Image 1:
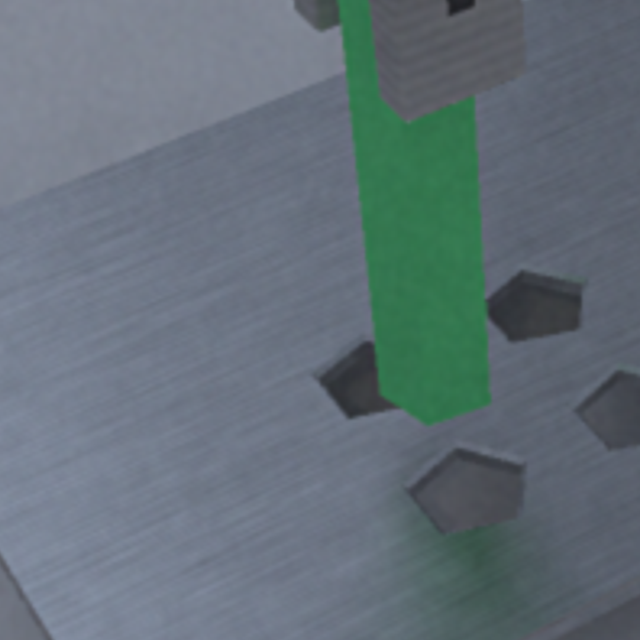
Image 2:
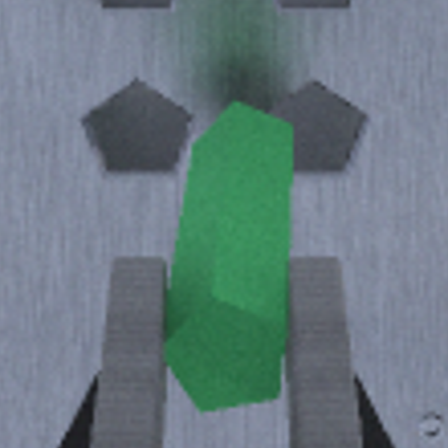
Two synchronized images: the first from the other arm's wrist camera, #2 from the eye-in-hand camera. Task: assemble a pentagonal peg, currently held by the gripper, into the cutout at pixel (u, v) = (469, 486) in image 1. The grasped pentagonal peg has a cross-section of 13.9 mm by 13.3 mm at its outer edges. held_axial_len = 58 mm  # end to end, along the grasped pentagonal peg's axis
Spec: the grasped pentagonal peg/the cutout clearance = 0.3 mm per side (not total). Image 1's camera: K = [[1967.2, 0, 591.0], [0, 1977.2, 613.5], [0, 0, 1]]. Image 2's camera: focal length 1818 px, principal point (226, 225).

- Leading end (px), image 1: (439, 387)
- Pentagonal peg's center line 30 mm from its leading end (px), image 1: (423, 183)
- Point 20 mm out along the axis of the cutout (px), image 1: (457, 369)
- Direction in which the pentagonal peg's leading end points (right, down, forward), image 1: [0.00, 0.68, 0.73]
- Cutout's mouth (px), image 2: (311, 135)
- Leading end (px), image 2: (246, 150)
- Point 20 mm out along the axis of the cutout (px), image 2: (318, 200)
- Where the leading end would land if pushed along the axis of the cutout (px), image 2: (246, 123)
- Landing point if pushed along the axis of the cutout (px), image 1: (444, 436)

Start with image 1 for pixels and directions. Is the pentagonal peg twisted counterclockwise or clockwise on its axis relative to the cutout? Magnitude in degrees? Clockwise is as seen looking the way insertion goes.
Counterclockwise, 13 degrees

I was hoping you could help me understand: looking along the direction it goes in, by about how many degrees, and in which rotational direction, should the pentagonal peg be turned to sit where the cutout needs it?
13° clockwise

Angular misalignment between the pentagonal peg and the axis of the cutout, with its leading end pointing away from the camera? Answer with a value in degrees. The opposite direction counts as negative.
-4

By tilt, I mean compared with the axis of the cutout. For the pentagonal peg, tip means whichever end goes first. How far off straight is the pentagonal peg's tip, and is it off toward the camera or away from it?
4°, toward the camera

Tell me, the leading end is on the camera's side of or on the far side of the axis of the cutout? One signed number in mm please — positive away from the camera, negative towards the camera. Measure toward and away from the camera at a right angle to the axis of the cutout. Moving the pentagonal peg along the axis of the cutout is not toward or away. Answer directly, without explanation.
9.0

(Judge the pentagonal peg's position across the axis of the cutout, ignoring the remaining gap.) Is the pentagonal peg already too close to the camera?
No

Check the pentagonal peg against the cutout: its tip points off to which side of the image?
Left

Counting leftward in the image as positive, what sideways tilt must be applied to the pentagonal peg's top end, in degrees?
2°

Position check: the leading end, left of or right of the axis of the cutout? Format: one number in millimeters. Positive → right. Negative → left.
-2.4

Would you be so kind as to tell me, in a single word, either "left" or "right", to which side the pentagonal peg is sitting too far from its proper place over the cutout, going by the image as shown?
left

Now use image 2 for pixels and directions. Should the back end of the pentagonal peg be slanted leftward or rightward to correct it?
It should be slanted rightward.

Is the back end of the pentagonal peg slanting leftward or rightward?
It slants leftward.
